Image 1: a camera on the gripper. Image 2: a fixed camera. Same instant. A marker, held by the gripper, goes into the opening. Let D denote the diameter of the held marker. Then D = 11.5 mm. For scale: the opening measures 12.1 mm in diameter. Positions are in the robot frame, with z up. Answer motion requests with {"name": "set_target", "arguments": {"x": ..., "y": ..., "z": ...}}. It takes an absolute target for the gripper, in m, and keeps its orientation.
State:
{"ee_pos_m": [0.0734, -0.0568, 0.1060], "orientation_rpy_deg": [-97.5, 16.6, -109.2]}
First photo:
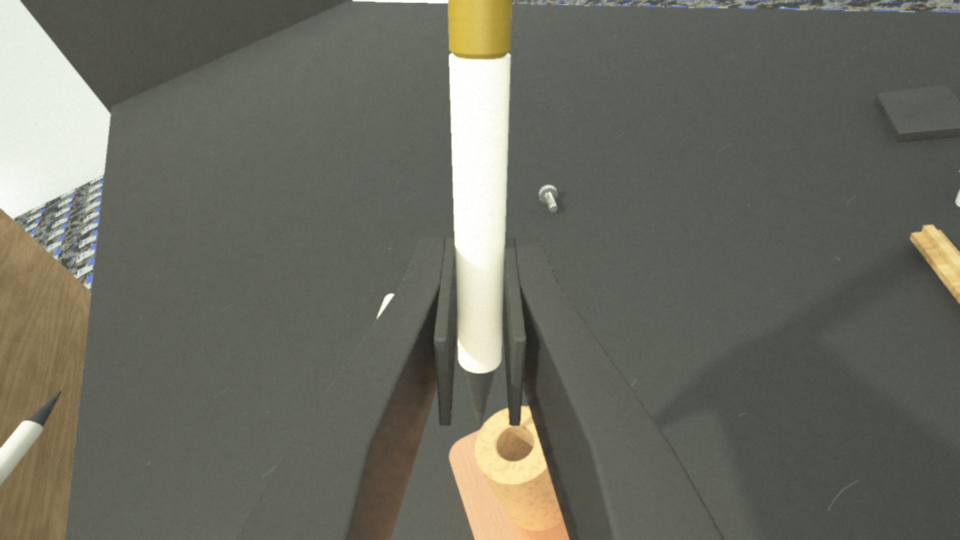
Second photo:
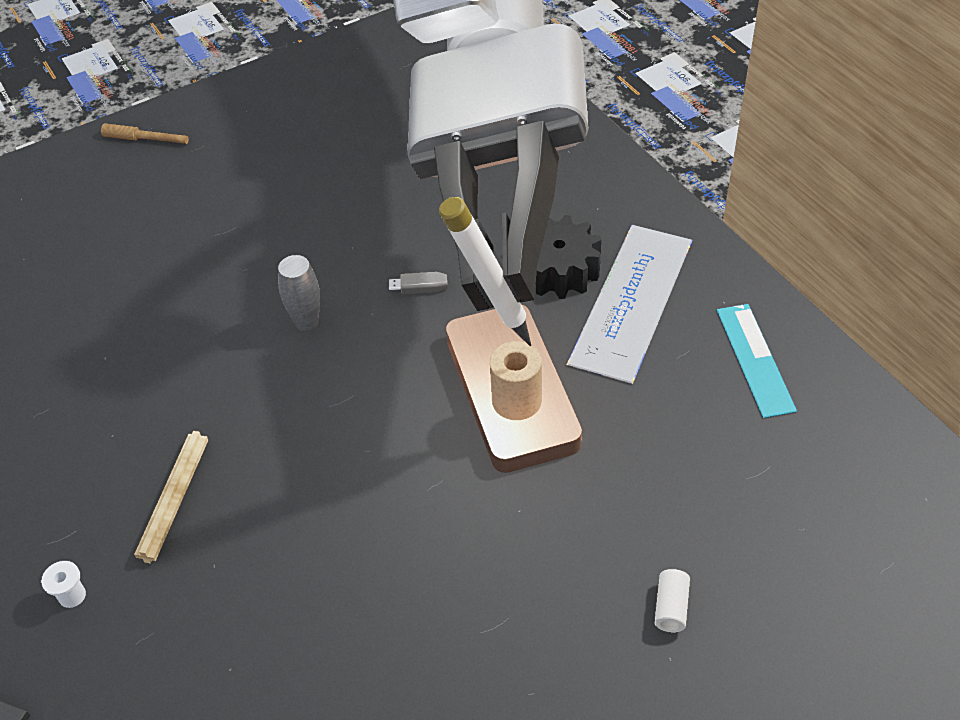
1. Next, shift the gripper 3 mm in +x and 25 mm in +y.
{"name": "set_target", "arguments": {"x": 0.0764, "y": -0.0318, "z": 0.1060}}
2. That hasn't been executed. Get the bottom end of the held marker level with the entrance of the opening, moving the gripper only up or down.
{"name": "set_target", "arguments": {"x": 0.0734, "y": -0.0568, "z": 0.0935}}
